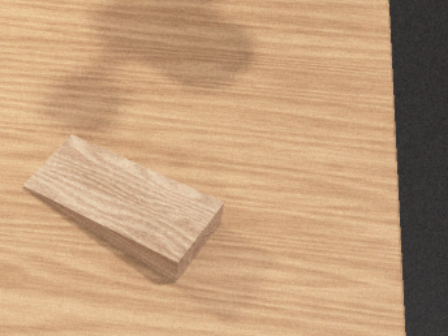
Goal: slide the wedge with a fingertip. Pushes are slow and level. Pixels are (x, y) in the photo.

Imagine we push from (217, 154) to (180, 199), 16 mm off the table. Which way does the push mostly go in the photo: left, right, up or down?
down

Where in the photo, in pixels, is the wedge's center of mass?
(141, 210)

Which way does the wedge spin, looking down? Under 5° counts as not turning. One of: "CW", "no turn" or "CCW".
CW
